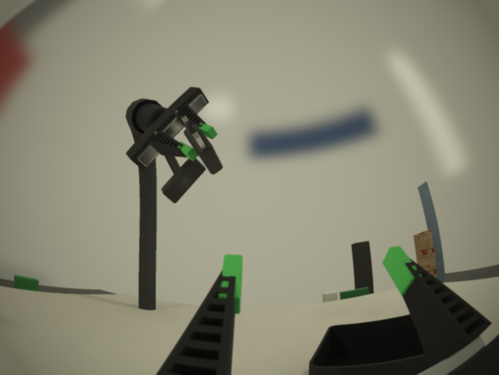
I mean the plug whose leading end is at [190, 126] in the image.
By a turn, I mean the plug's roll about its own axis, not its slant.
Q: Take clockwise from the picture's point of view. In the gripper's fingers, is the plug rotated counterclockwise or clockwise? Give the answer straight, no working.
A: clockwise
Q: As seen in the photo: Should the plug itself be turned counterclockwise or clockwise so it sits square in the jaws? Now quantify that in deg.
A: counterclockwise, 16°
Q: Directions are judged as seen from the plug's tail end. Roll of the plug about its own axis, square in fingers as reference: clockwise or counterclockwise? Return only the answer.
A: counterclockwise
